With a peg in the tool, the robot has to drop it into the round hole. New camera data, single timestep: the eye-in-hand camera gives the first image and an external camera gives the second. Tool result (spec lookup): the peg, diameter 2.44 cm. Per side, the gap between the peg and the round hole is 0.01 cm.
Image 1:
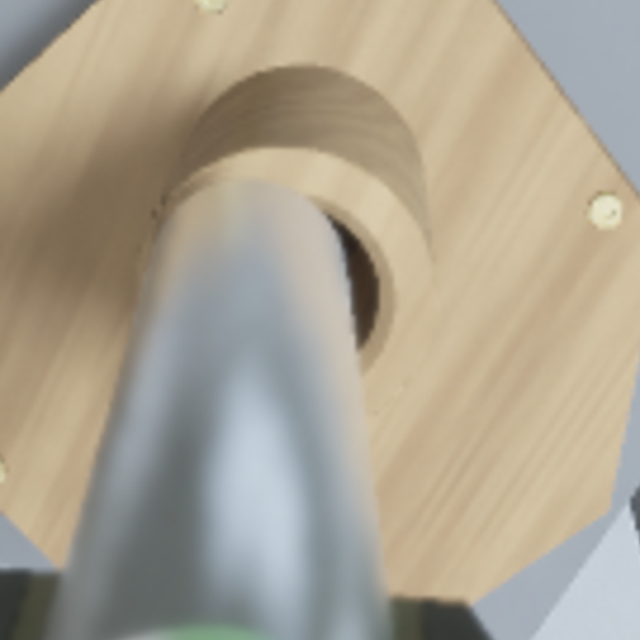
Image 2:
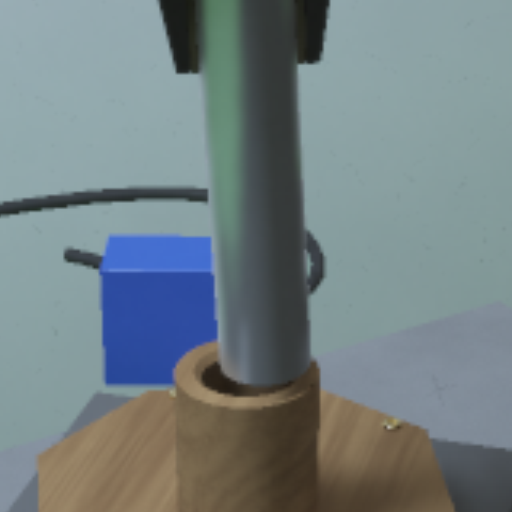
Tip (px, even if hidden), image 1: (248, 273)
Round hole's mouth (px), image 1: (283, 302)
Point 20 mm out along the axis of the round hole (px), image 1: (274, 358)
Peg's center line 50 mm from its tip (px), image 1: (238, 419)
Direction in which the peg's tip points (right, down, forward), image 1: [0.00, -0.44, 0.90]
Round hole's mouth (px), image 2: (247, 370)
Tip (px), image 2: (266, 367)
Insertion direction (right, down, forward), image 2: [-0.04, 0.89, 0.45]
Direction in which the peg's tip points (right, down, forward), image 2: [0.01, 0.87, 0.49]
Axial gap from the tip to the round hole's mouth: 0.0029 m
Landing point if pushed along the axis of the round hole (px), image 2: (266, 377)
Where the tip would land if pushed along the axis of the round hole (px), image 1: (250, 266)
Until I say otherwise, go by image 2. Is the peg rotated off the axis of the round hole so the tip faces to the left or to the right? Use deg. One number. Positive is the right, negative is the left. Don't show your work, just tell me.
+2.7
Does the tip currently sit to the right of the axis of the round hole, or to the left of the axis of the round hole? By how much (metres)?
Right, 0.0051 m
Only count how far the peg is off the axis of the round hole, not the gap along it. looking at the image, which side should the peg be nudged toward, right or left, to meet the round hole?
left
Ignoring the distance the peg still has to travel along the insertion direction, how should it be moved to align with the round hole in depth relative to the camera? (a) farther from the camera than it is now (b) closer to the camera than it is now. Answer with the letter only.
a
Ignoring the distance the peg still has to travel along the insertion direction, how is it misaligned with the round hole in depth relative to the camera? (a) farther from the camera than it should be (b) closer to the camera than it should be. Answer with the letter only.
b
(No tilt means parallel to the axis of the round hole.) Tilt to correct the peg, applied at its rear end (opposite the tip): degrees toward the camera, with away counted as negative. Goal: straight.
-2.5°
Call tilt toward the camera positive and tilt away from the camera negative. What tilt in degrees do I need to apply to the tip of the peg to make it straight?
+2.5°
